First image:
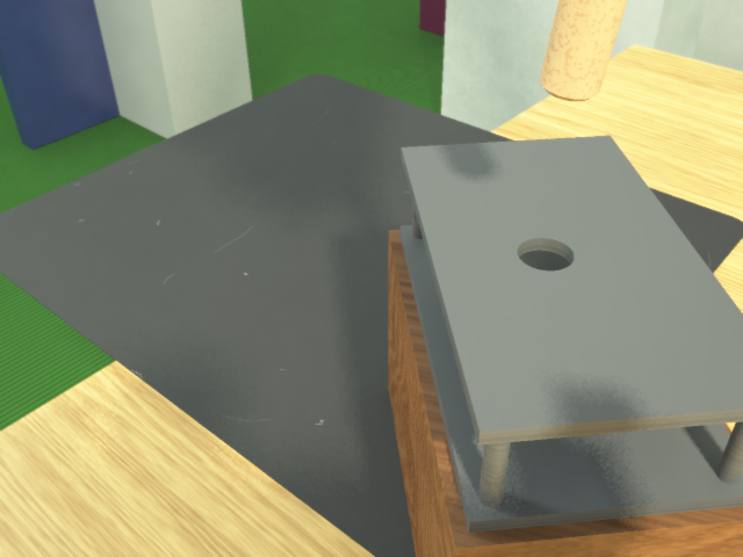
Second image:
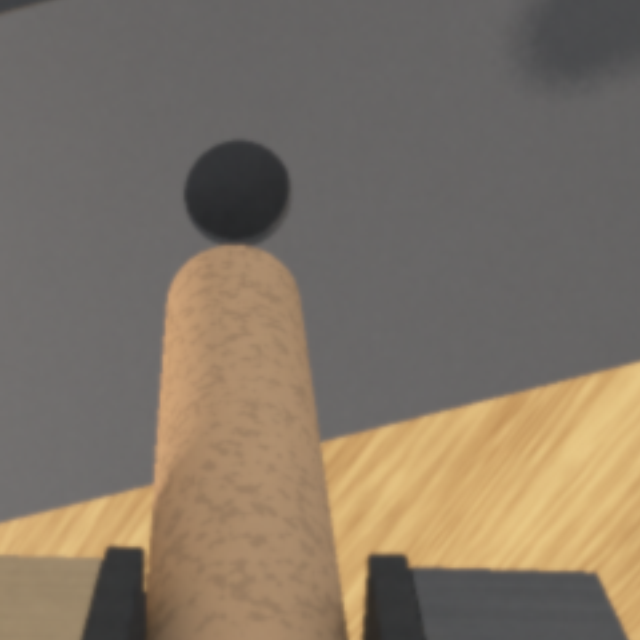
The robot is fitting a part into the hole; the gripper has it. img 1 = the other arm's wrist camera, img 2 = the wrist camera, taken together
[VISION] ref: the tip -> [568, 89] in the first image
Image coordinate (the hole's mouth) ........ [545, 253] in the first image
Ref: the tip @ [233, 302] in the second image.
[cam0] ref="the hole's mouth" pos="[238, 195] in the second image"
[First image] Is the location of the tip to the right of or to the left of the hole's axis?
Left
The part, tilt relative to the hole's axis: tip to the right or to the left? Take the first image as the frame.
Left
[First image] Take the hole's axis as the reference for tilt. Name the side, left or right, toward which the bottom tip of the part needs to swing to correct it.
right
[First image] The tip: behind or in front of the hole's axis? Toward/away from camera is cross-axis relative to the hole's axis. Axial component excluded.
In front
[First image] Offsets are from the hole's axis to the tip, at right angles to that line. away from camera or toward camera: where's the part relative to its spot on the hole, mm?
toward camera, 3.4 mm
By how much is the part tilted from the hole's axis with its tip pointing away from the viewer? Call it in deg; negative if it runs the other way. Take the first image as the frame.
+2.1
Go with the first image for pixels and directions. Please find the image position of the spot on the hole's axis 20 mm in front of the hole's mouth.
[557, 181]
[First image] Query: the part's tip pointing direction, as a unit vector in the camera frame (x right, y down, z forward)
[-0.08, 0.75, 0.66]
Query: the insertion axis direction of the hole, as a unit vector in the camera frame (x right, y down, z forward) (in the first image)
[0.01, 0.79, 0.61]
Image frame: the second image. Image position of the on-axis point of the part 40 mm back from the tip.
[242, 565]
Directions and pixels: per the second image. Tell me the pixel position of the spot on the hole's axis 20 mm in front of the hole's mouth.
[250, 241]
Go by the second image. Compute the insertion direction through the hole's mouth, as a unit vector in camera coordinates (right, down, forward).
[-0.05, -0.46, 0.89]
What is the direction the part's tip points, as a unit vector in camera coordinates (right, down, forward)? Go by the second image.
[0.00, -0.54, 0.84]
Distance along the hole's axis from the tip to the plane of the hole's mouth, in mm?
43.1 mm
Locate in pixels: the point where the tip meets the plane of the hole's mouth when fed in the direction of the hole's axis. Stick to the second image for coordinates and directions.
[211, 187]
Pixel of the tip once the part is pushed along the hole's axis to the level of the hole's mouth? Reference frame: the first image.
[541, 261]
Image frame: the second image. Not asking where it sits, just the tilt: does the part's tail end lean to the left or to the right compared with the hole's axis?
Left
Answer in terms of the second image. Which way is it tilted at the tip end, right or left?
right
